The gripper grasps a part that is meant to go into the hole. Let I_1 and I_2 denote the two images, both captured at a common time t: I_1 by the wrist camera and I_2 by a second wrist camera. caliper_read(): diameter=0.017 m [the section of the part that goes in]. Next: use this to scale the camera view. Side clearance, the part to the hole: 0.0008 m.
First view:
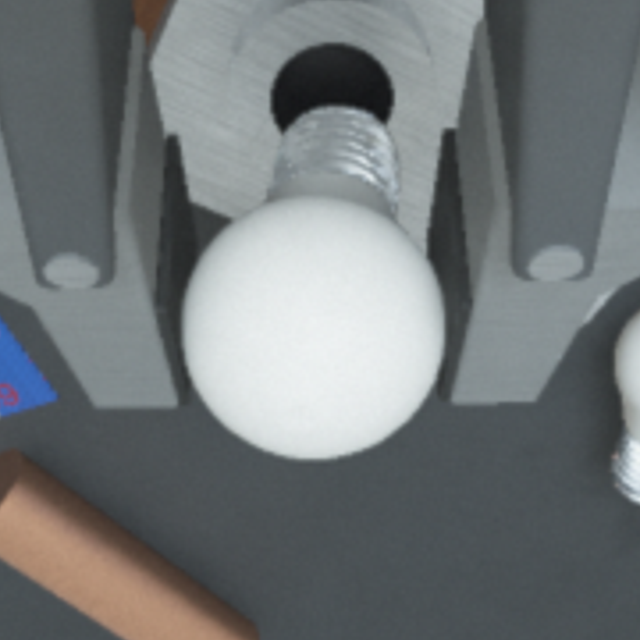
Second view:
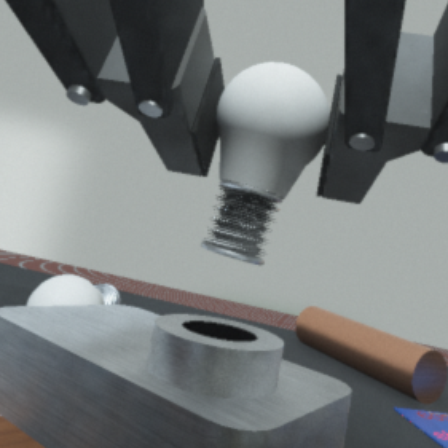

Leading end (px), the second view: [231, 255]
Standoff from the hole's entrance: 17.8 mm
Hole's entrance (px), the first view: [331, 101]
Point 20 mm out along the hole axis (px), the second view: [235, 247]
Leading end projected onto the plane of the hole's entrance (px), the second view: [217, 330]
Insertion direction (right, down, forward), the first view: [0.01, -0.66, 0.75]
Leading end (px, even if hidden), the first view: [338, 160]
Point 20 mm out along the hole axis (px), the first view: [335, 172]

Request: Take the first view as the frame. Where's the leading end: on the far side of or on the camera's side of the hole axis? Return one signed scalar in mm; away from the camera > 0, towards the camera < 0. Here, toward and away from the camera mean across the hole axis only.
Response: -0.6
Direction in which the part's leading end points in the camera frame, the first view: [0.12, -0.66, 0.74]

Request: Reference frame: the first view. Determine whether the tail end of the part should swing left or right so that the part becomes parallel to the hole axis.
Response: Right

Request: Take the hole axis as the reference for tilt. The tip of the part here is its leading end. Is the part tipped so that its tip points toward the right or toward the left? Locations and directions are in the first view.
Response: Its tip points toward the right.
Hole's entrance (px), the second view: [219, 330]
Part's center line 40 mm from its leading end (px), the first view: [308, 354]
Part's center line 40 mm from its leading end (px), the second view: [278, 103]
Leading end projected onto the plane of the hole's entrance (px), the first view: [335, 97]

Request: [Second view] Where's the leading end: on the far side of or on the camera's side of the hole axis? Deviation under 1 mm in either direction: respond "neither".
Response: neither

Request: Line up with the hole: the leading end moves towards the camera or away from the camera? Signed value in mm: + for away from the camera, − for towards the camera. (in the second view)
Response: 0.5
